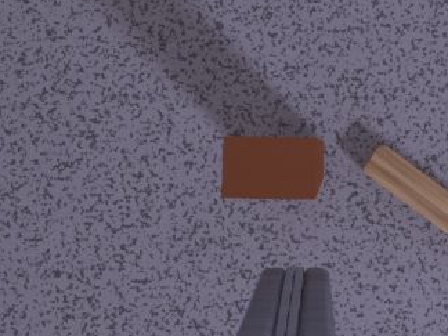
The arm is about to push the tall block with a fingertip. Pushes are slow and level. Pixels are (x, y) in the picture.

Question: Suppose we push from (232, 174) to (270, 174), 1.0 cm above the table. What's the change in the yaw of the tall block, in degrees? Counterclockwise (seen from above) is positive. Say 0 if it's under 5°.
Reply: 17
